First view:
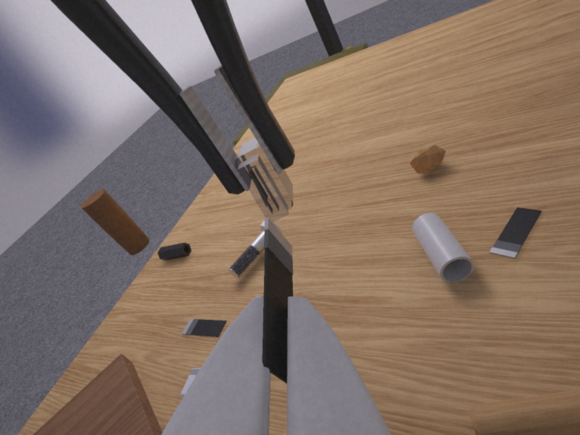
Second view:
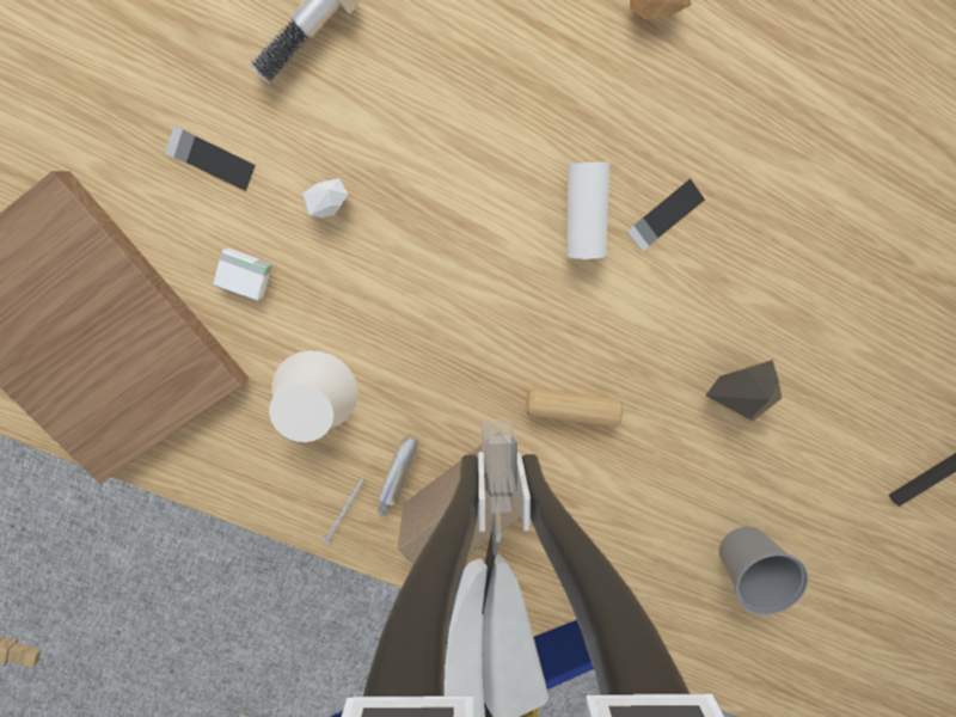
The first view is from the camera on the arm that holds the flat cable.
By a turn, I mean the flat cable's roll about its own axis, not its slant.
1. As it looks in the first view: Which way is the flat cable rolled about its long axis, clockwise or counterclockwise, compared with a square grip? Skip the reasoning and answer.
counterclockwise
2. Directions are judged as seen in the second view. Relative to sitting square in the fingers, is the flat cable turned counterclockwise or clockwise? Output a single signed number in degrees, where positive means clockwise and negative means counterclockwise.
27
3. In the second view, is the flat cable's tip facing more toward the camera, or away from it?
toward
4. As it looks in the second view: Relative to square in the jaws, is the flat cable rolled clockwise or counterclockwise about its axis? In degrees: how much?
27° clockwise
